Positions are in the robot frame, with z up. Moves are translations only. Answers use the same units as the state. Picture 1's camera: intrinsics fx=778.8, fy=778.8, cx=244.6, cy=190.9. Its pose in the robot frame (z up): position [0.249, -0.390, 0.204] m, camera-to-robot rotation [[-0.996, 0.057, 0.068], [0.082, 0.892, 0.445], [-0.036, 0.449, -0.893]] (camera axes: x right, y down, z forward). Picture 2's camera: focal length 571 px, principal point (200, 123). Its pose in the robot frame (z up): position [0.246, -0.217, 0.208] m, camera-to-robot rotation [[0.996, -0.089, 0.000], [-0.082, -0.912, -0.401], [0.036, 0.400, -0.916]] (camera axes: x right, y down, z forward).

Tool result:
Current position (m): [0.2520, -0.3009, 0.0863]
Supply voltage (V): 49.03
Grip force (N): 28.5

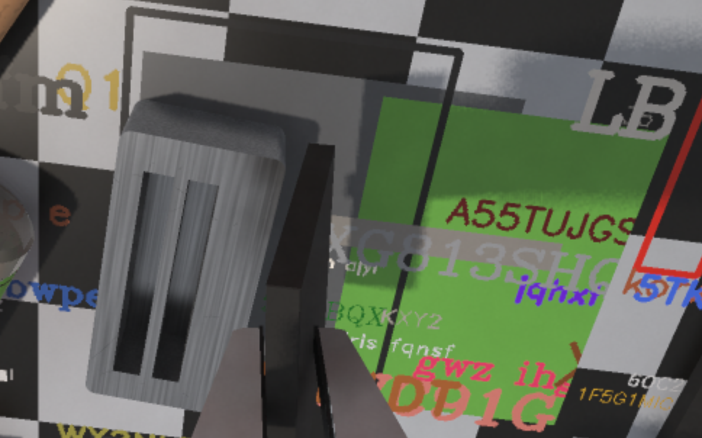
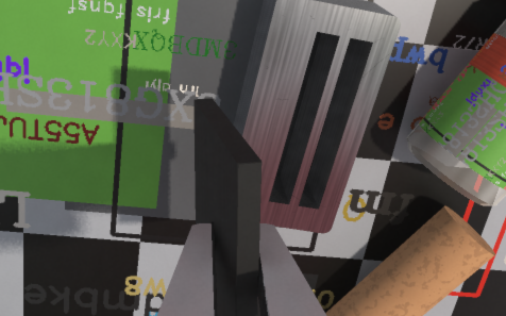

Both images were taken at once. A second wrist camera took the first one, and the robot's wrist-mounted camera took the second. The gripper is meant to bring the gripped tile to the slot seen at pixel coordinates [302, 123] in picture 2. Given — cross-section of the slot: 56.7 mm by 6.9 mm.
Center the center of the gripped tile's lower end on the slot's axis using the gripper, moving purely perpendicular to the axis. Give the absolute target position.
[0.2835, -0.2879, 0.0863]
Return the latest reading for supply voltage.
49.03 V
